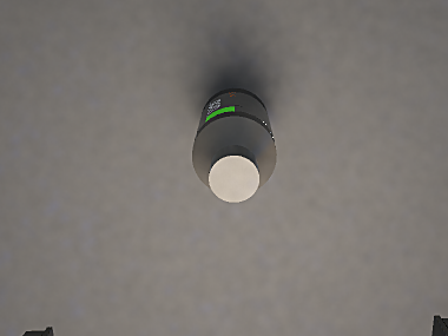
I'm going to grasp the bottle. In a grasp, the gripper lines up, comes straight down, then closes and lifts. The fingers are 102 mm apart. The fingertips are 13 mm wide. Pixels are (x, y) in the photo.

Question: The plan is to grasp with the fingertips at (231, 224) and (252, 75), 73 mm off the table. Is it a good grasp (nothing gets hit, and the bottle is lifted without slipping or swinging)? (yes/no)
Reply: yes
